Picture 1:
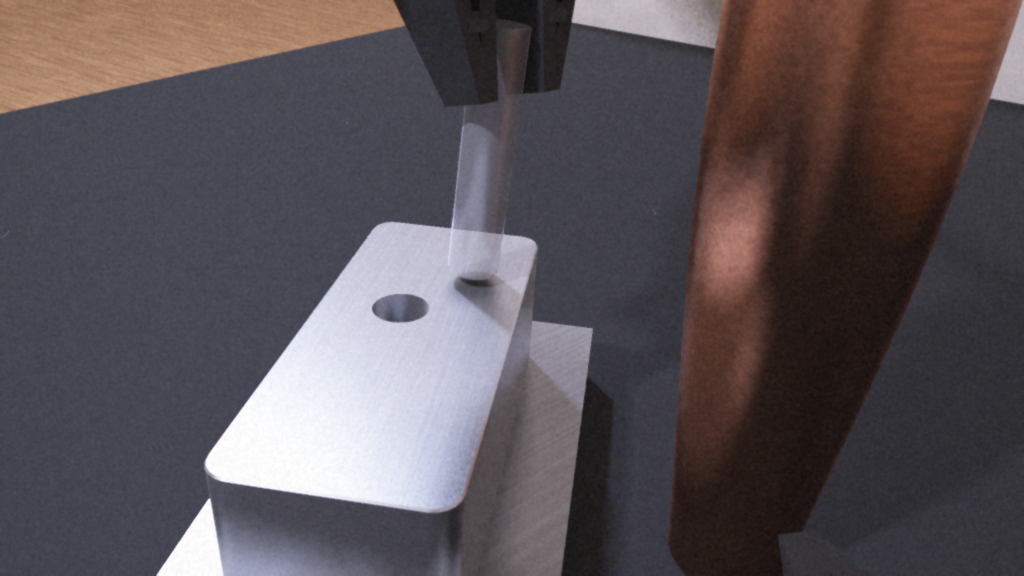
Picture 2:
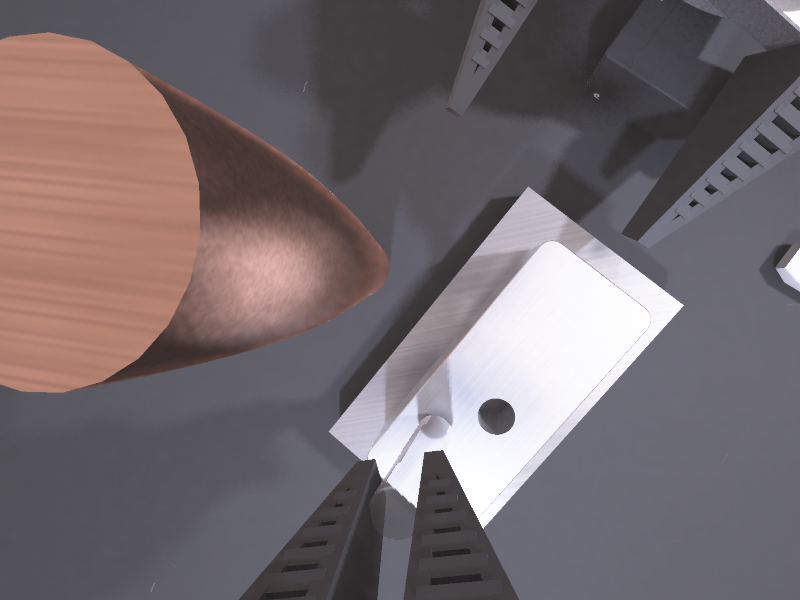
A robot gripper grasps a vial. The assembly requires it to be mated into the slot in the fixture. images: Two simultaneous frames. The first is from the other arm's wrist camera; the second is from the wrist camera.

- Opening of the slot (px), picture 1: (400, 307)
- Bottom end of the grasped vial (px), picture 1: (472, 269)
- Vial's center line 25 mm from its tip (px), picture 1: (486, 159)
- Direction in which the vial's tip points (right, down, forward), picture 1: [-0.13, 0.89, 0.44]
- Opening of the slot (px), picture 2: (496, 416)
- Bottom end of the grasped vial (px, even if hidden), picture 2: (435, 431)
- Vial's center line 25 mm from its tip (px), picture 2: (419, 462)
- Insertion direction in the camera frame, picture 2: [0.15, -0.03, 0.99]
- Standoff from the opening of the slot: 2.2 mm
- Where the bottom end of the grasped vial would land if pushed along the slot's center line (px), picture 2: (435, 429)
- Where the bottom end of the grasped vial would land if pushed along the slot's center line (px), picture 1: (472, 278)

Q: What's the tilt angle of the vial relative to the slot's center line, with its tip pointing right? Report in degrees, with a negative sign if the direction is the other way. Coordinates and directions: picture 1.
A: -5

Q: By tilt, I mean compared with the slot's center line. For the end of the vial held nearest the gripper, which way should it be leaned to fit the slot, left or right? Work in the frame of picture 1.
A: left

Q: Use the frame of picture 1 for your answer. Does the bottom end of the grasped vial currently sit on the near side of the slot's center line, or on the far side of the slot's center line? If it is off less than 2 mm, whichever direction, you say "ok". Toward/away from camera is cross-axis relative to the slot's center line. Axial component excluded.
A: Far side

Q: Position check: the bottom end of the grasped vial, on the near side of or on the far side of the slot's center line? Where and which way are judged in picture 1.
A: Far side

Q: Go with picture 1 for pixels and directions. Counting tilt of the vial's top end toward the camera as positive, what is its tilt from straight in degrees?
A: -3°

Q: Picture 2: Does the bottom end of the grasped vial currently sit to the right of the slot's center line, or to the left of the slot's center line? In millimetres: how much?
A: Left, 19.0 mm
